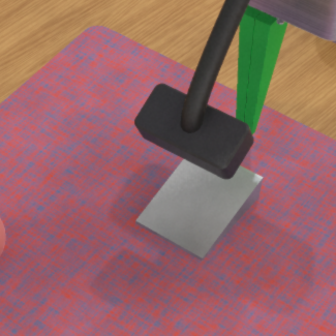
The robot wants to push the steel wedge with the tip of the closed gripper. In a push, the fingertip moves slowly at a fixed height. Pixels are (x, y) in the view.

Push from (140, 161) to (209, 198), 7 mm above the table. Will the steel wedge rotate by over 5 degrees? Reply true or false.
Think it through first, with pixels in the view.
In the view, it goes mostly right.
The center of mass is at (206, 195).
The push's line passes through the center of mass.
Pushing right, through the center of mass, slides it with almost no turn.
Answer: false
